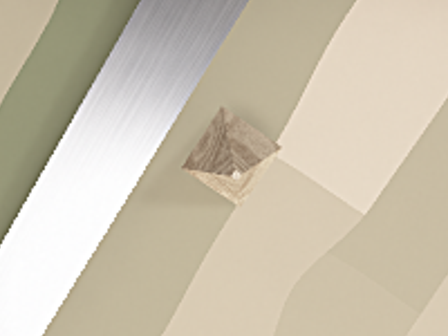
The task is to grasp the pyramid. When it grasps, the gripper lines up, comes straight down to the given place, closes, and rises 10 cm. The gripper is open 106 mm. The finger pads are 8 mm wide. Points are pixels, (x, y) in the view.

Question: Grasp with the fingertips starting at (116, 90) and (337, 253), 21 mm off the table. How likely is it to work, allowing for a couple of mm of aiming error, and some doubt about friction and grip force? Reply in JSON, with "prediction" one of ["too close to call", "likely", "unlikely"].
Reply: {"prediction": "likely"}
